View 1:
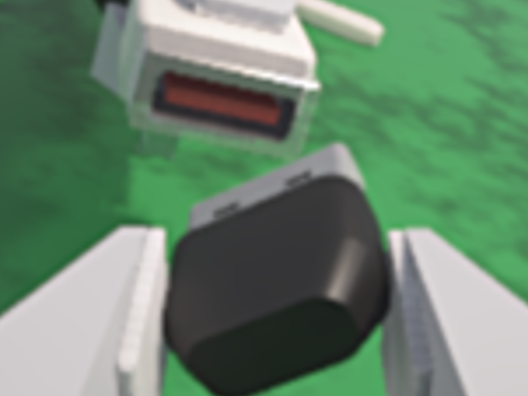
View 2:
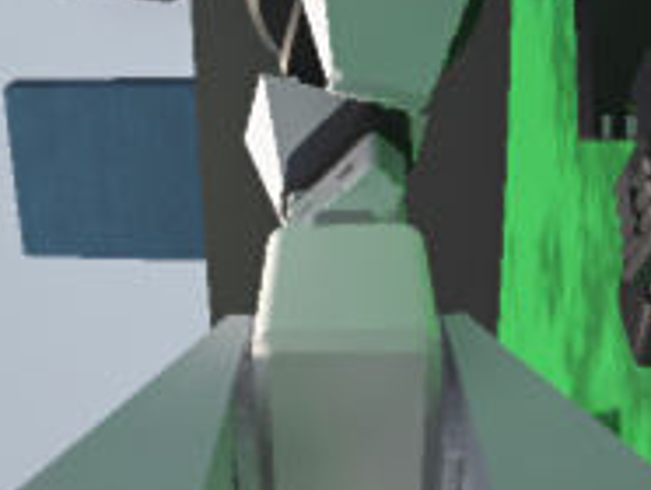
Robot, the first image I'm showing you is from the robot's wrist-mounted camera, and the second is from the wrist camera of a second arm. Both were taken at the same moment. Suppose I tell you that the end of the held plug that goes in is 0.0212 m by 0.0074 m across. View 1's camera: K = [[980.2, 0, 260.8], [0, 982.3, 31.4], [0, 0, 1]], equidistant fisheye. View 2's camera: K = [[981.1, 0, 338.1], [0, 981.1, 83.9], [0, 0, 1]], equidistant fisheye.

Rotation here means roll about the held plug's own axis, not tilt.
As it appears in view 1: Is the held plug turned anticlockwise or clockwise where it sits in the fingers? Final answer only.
Anticlockwise
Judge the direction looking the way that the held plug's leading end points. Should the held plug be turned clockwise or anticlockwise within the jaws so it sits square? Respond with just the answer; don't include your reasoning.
Clockwise
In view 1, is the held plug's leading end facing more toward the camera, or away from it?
Away
